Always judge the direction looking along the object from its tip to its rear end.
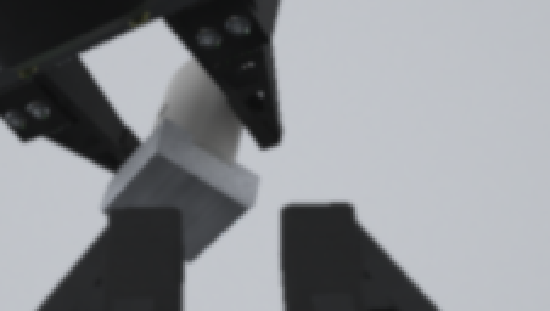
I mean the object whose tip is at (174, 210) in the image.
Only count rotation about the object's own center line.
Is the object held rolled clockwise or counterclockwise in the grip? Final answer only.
counterclockwise
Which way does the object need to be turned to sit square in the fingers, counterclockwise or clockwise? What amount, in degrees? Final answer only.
clockwise, 24.5°
